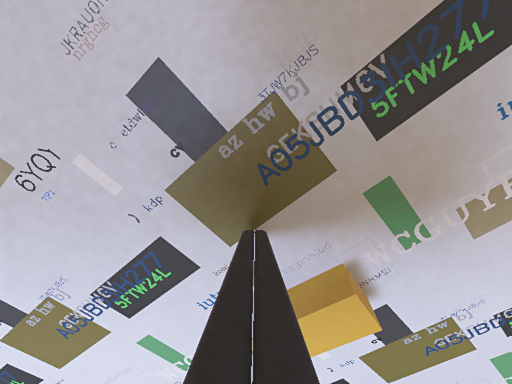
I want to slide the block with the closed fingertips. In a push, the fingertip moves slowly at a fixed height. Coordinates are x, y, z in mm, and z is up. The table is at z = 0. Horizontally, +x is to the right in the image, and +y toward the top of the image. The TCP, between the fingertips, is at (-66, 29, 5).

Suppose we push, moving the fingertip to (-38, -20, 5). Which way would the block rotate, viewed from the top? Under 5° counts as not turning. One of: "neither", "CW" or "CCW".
CCW

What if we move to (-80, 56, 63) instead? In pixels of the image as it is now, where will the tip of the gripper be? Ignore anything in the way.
(167, 316)

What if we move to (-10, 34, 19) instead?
(407, 247)

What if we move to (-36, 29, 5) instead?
(326, 235)
